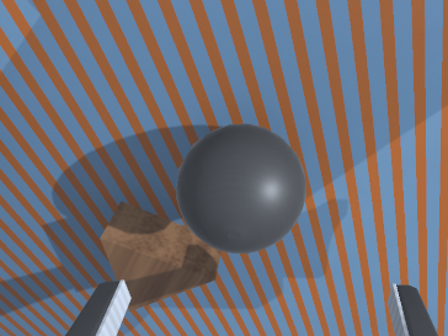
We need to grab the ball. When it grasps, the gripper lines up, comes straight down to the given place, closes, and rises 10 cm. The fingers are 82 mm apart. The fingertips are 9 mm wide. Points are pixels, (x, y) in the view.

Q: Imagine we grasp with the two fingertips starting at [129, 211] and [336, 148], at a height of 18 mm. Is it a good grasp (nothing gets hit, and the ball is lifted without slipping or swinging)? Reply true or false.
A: true
